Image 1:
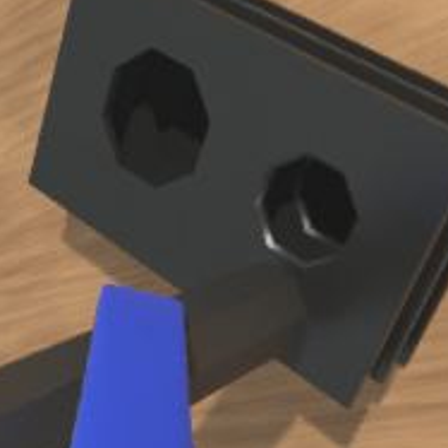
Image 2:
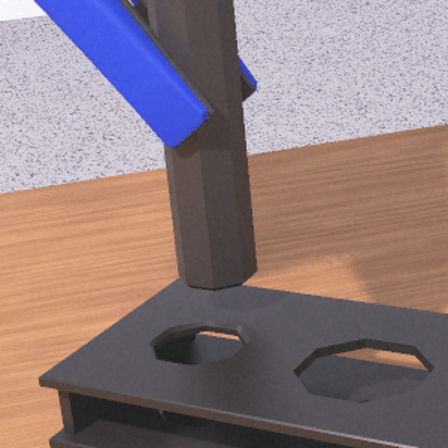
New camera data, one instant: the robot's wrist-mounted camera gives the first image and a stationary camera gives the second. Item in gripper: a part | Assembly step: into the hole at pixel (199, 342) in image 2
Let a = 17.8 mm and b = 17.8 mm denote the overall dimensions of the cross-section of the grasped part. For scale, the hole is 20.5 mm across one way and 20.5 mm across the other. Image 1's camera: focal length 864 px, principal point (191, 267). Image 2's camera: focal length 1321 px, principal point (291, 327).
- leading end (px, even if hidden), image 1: (268, 306)
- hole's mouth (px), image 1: (304, 210)
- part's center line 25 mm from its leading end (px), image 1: (195, 342)
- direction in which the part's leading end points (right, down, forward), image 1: [0.60, -0.22, 0.77]
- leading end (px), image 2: (218, 277)
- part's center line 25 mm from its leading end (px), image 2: (208, 178)
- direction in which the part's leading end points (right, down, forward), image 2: [0.07, 0.90, 0.42]
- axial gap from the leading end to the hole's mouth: 8.5 mm
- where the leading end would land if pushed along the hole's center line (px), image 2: (221, 309)
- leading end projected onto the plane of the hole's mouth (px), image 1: (290, 295)
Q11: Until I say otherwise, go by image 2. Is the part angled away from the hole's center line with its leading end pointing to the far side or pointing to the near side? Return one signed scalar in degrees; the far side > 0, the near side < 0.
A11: 0
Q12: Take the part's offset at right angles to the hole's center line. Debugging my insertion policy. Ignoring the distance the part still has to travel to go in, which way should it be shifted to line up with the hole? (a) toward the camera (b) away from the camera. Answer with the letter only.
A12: a
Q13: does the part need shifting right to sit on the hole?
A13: no
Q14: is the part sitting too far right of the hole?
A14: yes
